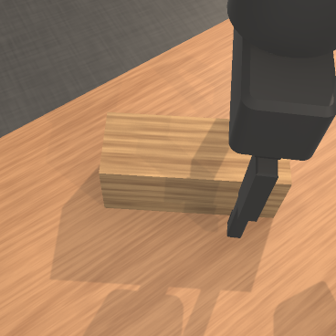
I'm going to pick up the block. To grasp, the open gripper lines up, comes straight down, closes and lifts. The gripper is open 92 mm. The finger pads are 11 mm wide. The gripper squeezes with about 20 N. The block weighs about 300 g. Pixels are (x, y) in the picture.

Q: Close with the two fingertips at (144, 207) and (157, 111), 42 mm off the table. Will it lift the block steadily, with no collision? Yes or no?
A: Yes
